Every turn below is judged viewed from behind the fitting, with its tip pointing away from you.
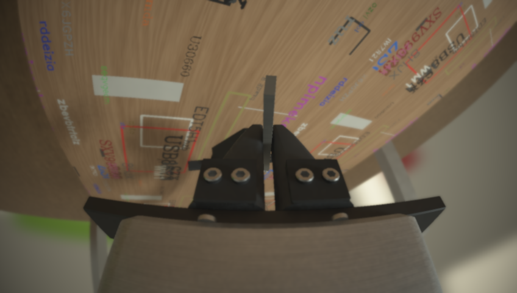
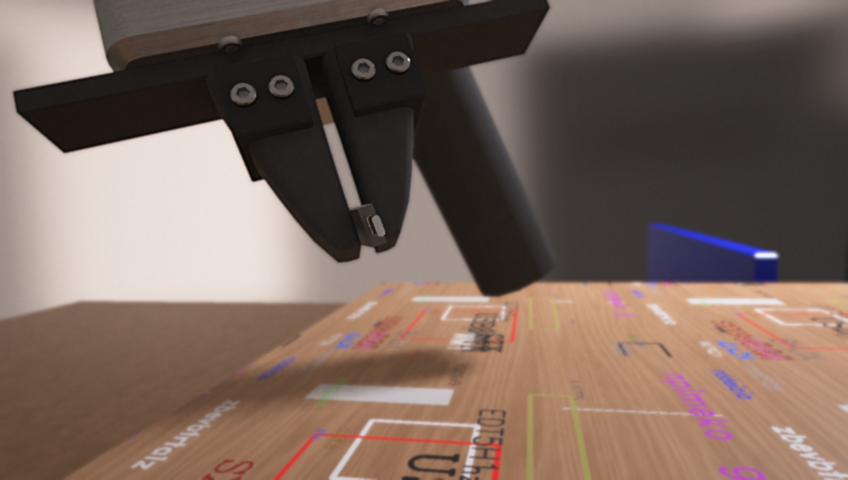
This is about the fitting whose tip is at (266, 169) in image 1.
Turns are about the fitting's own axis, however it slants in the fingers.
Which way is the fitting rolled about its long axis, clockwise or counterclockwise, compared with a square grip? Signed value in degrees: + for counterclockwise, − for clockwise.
-6
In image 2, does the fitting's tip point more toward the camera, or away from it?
Toward
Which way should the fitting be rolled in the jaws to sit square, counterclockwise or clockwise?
Counterclockwise
